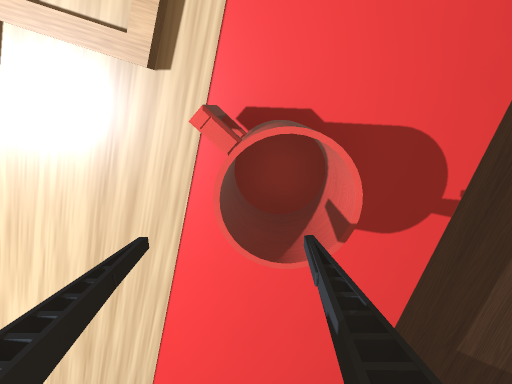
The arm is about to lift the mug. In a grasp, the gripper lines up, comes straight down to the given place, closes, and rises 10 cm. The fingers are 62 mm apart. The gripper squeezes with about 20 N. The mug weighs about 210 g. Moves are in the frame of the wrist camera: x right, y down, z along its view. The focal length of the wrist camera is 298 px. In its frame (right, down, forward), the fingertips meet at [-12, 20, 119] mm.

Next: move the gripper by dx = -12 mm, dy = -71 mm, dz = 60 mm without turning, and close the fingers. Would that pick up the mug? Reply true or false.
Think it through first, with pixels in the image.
Open fingertips: [164, 108] and [267, 105]
Their height above the table: 48 mm
Way in: clear.
The fingers overlap it by 24 mm from their tips.
They meet a corner or a slope.
That's too steep for friction to hold.
Answer: false

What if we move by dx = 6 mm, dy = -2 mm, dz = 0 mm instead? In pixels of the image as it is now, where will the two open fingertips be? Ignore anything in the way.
[164, 236] and [319, 234]

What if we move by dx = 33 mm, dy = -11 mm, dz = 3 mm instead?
[231, 213] and [384, 211]

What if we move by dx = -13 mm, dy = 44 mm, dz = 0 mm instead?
[115, 353] and [269, 353]

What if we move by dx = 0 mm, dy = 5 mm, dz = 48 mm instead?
[179, 236] and [289, 235]

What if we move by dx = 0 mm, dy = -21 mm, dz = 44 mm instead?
[177, 191] and [290, 189]

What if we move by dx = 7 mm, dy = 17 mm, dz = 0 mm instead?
[166, 284] and [321, 283]

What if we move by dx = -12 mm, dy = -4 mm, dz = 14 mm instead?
[133, 228] and [271, 227]
